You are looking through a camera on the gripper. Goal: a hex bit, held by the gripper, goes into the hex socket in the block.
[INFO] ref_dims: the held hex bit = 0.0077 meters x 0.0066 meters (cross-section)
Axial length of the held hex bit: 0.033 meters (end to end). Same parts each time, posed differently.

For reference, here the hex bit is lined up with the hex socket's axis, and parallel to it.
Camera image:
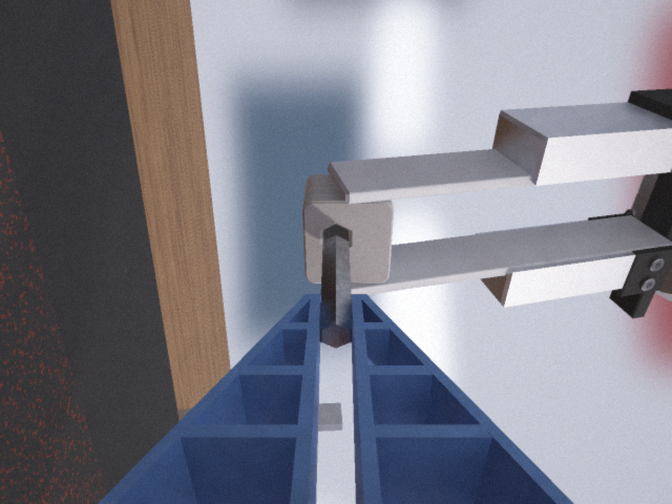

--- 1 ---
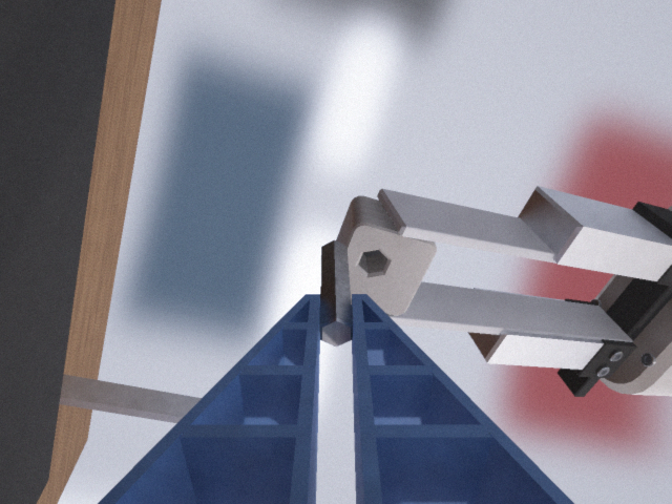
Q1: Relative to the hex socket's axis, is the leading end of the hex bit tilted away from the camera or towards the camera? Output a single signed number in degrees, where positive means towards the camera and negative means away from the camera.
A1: -3

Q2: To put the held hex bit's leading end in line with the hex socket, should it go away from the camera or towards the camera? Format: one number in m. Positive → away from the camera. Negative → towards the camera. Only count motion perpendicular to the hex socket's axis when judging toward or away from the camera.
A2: +0.0057

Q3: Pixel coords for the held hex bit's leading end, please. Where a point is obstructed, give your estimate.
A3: [334, 251]

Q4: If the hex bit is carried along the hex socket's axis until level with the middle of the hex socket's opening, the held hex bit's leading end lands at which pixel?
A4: [334, 248]

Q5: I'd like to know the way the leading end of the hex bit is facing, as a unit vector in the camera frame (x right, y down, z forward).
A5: [-0.02, -0.50, 0.87]

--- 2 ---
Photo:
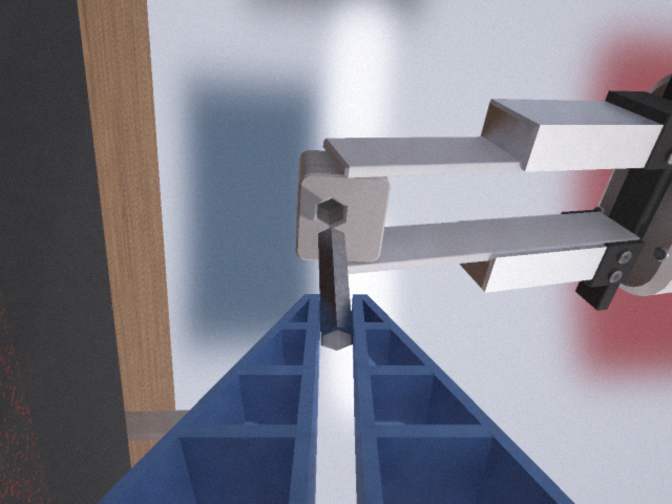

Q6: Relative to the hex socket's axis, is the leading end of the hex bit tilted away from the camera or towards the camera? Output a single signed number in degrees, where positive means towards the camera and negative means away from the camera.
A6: +7

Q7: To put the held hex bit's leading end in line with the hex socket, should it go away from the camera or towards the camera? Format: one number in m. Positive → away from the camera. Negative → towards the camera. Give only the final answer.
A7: -0.0031

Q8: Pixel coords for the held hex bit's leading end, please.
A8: [331, 237]

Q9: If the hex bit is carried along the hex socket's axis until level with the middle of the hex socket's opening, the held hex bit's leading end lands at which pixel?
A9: [329, 223]

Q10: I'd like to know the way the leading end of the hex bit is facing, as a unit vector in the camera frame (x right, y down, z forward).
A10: [-0.04, -0.65, 0.76]

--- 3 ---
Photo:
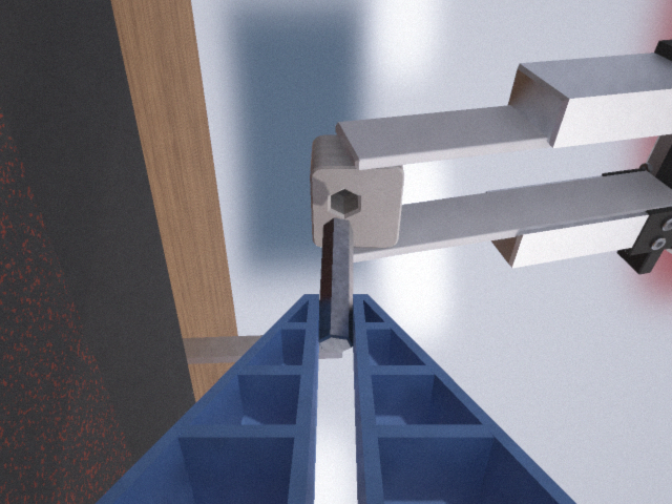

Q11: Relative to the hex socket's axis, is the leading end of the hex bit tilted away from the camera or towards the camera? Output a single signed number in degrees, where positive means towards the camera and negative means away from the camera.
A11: +9

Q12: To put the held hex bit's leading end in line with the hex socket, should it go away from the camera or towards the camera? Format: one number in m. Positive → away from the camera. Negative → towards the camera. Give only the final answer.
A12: -0.0016

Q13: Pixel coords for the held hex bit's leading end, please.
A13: [338, 226]

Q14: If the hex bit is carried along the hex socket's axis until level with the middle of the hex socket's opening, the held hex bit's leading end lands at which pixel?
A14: [338, 208]

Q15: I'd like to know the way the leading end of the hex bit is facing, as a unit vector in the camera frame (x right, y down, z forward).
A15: [0.02, -0.77, 0.64]

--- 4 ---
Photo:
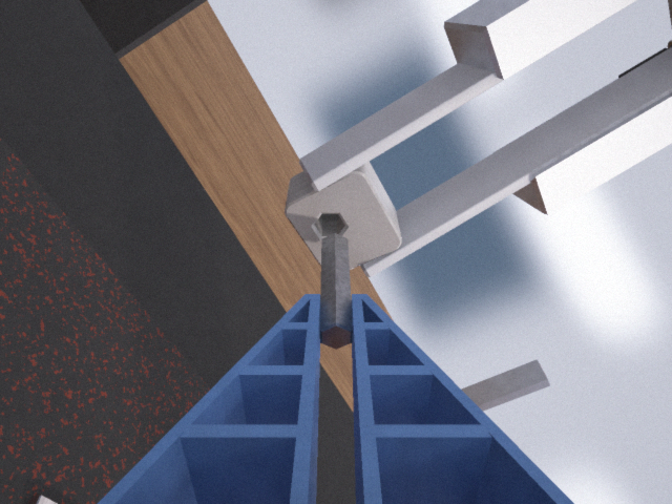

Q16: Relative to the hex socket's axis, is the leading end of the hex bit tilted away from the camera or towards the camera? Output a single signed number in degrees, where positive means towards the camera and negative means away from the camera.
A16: +1

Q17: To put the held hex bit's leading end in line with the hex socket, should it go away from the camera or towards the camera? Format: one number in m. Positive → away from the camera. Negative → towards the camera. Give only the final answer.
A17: -0.0022

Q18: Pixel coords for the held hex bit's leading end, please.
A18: [334, 244]

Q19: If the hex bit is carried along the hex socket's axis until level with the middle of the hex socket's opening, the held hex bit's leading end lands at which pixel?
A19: [334, 233]

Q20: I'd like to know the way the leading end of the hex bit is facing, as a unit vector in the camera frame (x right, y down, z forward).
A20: [-0.01, -0.58, 0.81]

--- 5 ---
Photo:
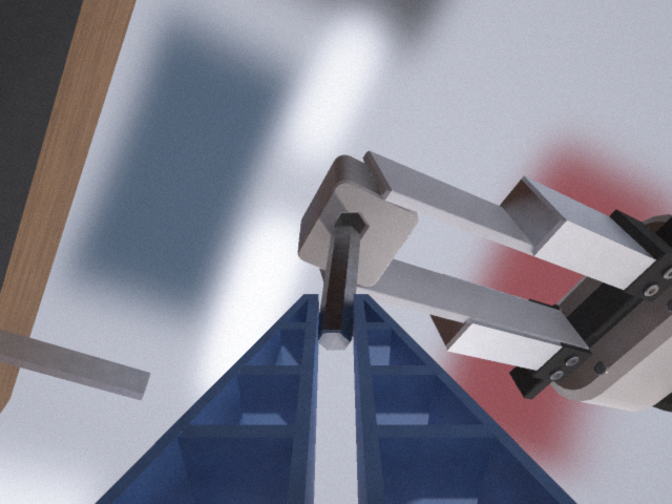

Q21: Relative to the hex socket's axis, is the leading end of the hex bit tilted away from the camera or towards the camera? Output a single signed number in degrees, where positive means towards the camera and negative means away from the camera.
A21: +9

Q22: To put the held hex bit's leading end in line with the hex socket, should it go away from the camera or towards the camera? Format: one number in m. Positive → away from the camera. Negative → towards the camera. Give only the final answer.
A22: -0.0021

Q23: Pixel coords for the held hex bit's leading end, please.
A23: [345, 235]

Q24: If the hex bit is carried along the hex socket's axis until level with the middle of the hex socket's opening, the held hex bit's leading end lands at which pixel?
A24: [345, 233]

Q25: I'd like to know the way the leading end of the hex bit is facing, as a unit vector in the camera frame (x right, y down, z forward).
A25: [0.09, -0.68, 0.73]

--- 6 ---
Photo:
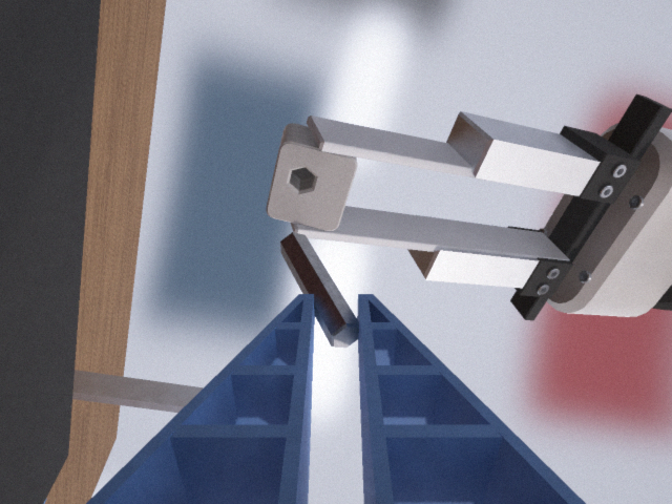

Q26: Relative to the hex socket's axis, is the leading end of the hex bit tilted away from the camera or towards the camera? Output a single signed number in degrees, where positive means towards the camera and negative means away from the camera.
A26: +3

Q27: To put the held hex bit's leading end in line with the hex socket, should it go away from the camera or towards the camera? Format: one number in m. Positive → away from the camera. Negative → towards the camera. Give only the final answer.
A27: -0.0029

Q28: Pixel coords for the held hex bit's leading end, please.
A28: [292, 243]

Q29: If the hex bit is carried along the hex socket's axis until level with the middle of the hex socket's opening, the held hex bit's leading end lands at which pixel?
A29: [299, 188]

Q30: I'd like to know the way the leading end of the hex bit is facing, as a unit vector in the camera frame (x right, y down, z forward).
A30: [-0.39, -0.59, 0.70]
